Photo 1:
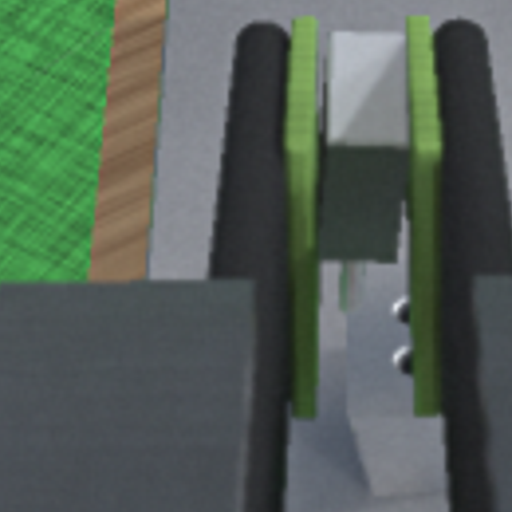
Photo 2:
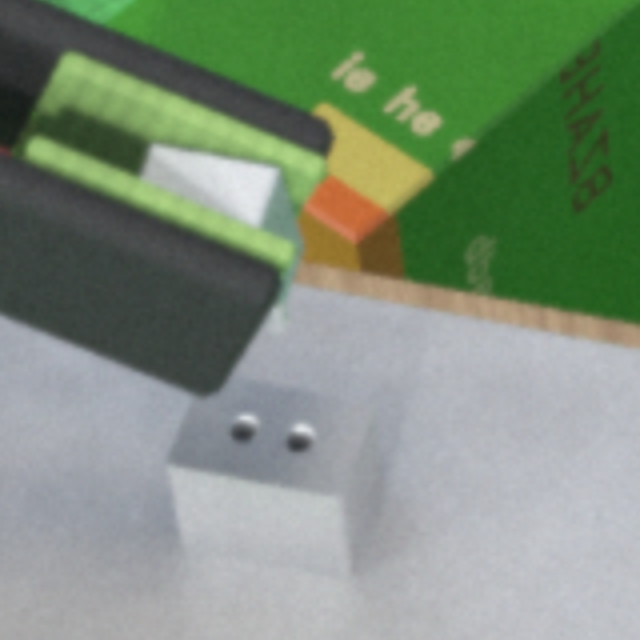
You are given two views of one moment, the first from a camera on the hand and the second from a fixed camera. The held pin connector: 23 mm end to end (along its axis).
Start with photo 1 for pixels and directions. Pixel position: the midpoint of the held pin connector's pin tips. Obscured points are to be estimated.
[349, 277]
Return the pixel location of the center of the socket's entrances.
[410, 335]
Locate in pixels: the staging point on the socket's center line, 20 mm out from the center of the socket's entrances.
[377, 186]
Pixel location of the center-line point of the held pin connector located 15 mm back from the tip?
[361, 157]
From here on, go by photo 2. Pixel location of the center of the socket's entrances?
[270, 434]
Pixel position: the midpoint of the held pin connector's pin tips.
[249, 318]
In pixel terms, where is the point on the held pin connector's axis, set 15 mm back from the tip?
[220, 233]
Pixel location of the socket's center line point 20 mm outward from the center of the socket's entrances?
[247, 286]
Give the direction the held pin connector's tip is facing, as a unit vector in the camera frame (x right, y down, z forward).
[0.03, 0.44, 0.90]
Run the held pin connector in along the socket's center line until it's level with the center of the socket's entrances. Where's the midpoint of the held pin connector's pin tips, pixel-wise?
[262, 400]
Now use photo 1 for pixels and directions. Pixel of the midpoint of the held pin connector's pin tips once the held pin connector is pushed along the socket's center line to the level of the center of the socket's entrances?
[369, 357]
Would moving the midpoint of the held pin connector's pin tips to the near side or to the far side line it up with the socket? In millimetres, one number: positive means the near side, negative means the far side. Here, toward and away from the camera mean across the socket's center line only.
-1
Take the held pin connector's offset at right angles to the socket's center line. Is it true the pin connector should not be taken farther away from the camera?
No
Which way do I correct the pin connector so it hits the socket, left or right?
right
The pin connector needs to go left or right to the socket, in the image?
Right
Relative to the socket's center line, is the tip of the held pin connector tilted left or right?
Left
